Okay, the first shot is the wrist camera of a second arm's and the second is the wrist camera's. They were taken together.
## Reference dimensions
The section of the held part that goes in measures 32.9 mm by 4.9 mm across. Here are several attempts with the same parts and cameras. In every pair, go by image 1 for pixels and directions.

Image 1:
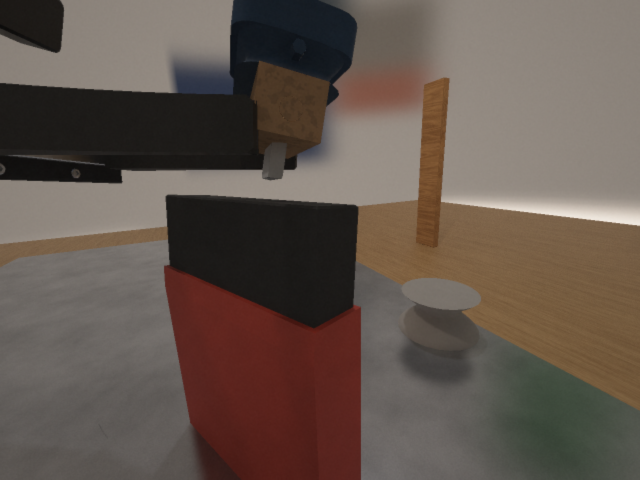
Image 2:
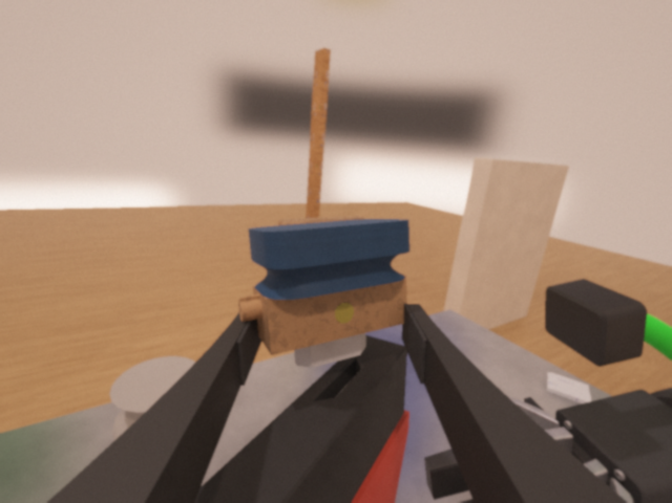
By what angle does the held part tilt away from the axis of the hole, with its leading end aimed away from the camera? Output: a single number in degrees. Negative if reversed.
-1
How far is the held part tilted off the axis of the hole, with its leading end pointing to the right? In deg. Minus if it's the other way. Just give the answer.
-7
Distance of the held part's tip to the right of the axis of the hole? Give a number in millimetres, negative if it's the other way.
1
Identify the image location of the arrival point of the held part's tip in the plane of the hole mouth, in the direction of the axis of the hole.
(270, 199)

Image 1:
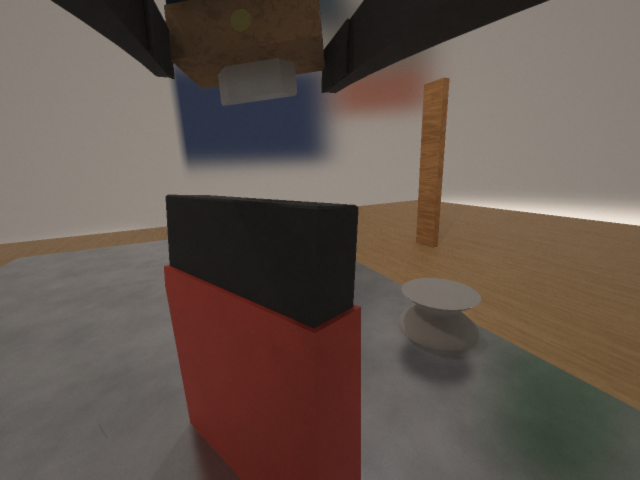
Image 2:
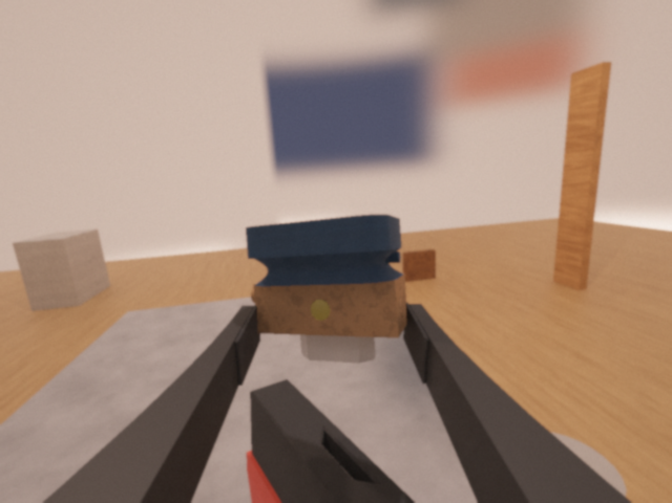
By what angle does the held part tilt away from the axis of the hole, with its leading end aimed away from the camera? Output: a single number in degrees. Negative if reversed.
-8
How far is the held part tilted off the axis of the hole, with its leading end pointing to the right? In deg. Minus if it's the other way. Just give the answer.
6
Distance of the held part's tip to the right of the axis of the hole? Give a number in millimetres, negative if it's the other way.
-4
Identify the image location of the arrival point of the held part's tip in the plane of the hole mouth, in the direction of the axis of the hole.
(257, 199)

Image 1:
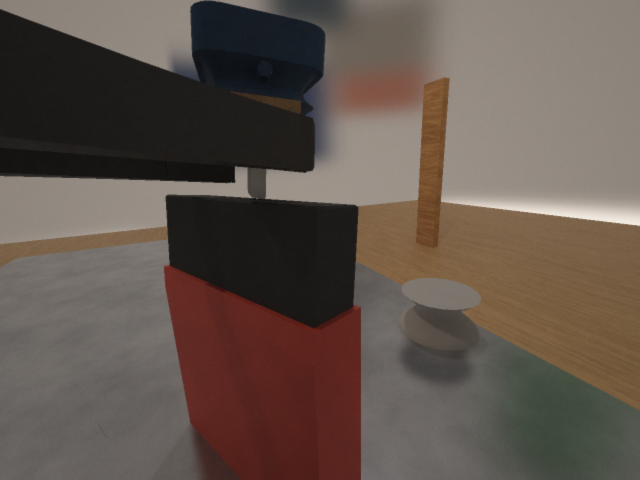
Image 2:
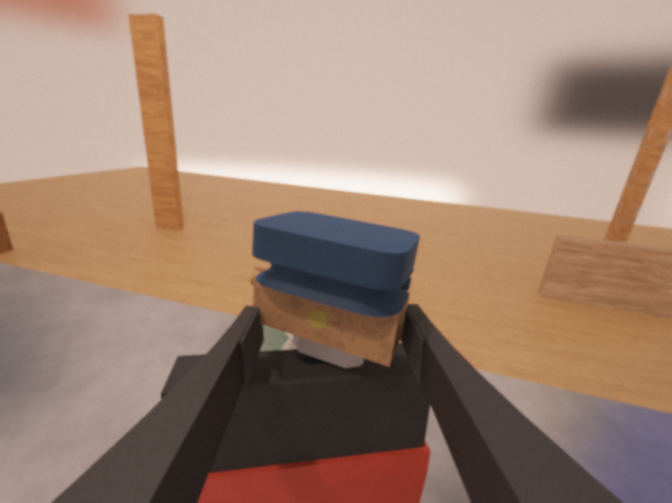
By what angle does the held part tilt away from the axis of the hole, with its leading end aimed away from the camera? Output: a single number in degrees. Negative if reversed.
4
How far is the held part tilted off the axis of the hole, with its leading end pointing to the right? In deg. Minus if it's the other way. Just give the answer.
-1
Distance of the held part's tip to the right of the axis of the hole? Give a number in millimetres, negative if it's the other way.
-5
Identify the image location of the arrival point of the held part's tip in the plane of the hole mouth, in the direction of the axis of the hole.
(255, 199)

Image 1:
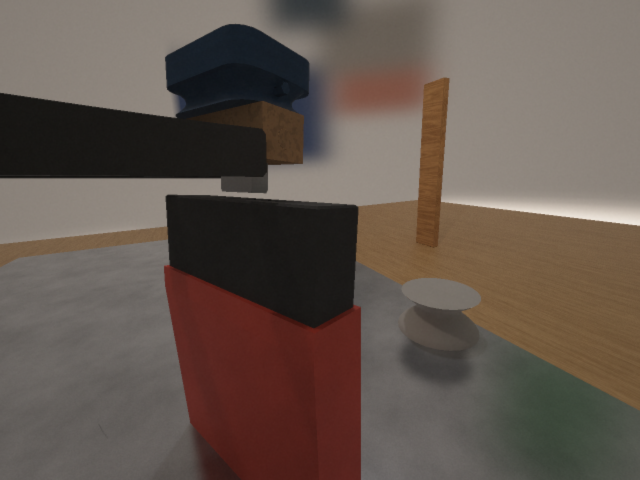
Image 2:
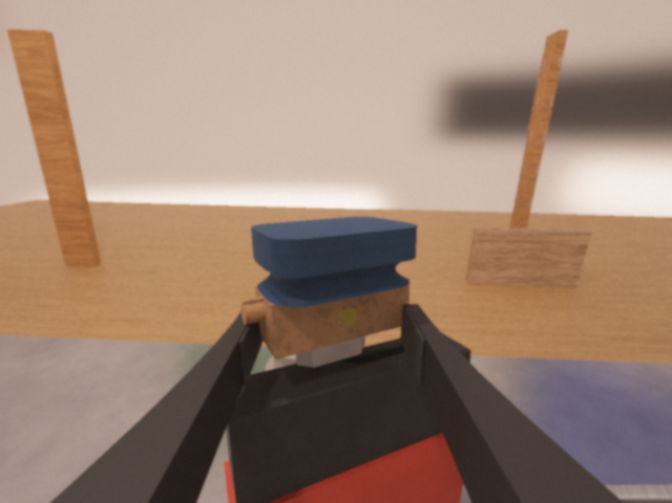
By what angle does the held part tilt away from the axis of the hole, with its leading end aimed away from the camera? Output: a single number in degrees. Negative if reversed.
0
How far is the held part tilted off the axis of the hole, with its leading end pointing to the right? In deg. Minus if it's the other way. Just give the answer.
0
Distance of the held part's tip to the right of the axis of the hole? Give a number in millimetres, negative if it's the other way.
-12
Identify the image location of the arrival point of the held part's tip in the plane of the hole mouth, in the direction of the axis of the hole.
(239, 198)

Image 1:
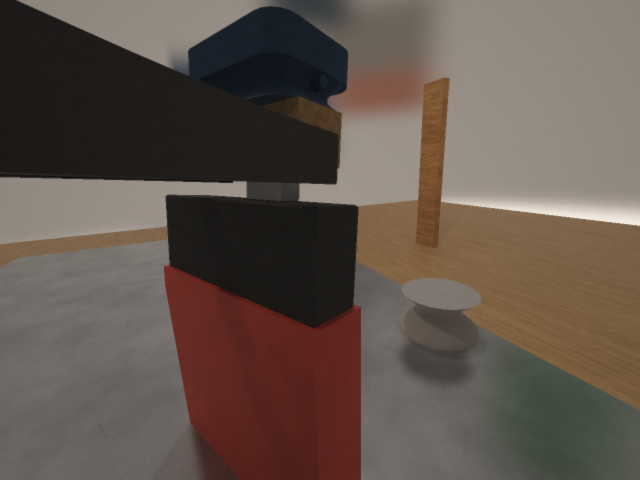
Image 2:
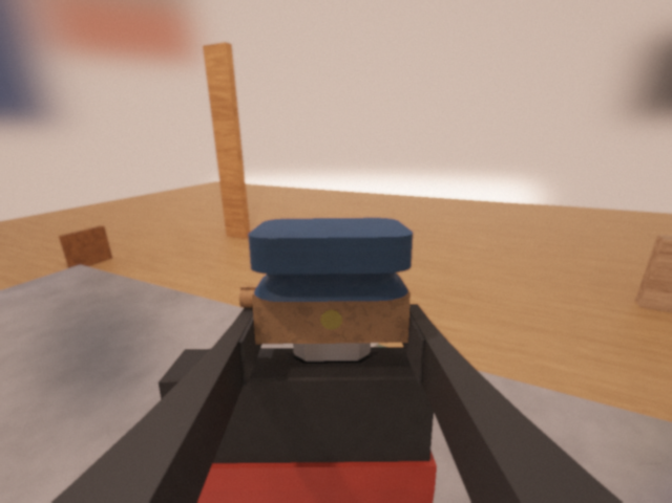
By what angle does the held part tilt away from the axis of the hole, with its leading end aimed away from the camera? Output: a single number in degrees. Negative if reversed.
0
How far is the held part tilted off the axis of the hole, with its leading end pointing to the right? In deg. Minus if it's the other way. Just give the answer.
0
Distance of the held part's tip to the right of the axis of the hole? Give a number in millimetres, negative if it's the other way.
0
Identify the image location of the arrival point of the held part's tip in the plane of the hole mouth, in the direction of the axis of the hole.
(267, 200)

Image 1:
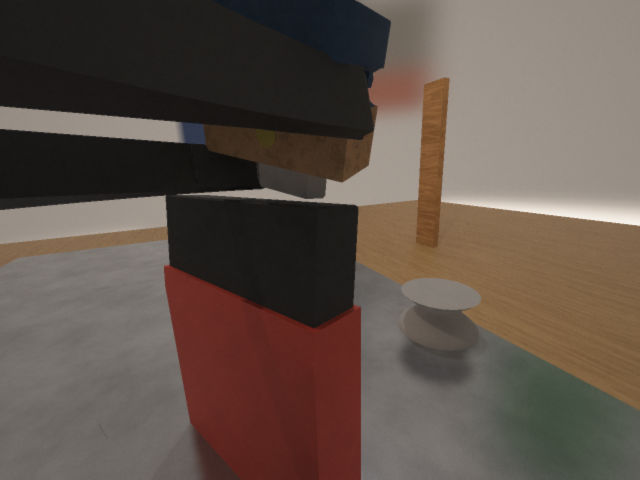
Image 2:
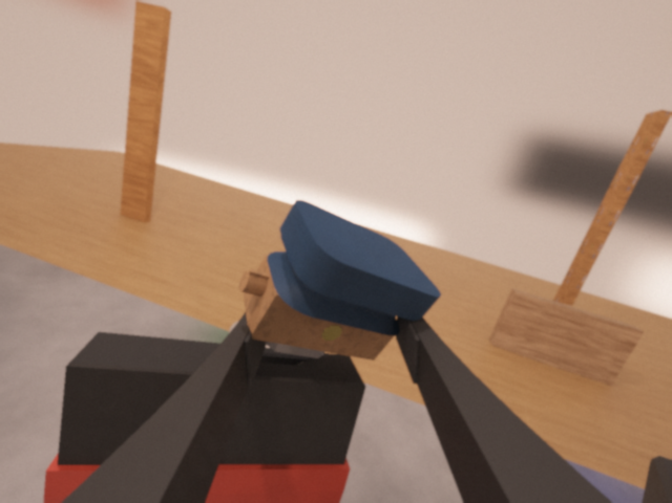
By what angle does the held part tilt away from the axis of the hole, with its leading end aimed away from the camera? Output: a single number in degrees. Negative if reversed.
21
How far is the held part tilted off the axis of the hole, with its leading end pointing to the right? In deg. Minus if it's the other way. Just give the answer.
1
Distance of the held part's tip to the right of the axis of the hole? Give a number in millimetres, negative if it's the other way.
8
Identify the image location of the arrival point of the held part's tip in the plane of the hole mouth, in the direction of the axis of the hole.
(285, 201)
